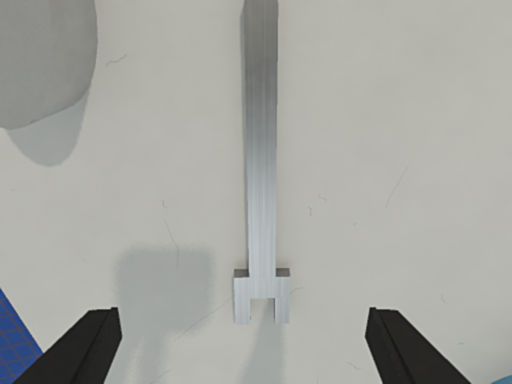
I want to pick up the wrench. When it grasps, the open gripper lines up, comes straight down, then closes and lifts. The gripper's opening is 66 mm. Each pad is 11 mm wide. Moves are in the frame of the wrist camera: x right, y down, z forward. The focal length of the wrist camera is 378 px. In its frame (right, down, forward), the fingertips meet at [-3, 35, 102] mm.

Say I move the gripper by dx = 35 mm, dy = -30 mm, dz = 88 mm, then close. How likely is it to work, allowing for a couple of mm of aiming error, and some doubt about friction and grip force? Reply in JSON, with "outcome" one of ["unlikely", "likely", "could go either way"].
{"outcome": "unlikely"}

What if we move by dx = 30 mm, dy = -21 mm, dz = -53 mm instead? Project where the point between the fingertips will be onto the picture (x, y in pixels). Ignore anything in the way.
[463, 302]

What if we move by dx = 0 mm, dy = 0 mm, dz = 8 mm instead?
[245, 312]

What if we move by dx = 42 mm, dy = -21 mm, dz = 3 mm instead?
[397, 240]

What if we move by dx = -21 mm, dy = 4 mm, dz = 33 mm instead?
[188, 300]

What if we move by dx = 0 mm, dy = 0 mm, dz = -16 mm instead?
[242, 344]

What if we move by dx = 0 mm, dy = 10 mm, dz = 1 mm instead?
[244, 354]
